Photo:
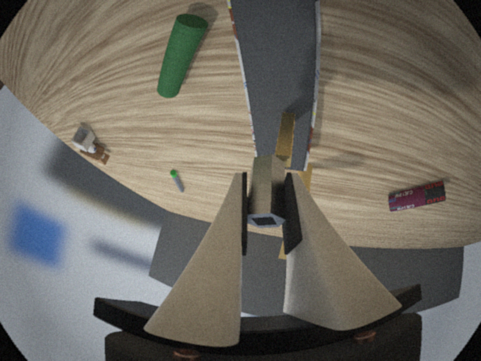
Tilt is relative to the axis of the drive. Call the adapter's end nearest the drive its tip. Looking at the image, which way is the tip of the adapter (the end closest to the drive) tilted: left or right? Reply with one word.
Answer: left
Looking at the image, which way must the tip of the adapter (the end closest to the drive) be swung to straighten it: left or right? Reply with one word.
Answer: right
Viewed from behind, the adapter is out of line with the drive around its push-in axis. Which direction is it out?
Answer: Counterclockwise
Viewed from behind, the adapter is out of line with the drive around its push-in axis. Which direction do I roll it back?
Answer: Clockwise
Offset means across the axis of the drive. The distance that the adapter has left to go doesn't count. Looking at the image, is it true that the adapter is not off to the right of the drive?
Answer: Yes
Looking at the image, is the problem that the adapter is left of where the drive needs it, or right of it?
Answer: It's left of it.
